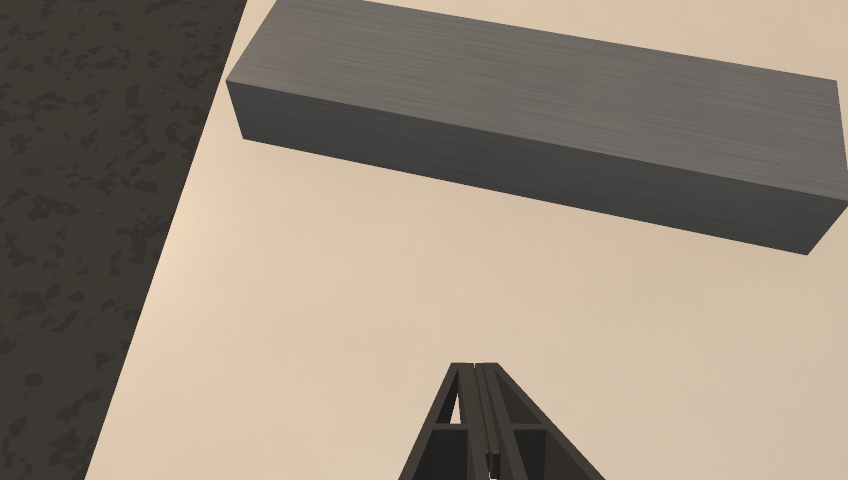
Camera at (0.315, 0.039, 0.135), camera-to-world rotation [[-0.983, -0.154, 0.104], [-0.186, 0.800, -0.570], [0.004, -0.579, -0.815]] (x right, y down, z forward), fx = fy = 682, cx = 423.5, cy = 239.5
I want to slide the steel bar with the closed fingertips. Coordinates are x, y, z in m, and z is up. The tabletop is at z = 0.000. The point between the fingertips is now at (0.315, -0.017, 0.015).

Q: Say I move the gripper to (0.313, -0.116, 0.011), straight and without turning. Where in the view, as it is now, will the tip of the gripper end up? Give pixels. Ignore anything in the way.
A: (535, 52)

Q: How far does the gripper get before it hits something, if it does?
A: About 0.055 m
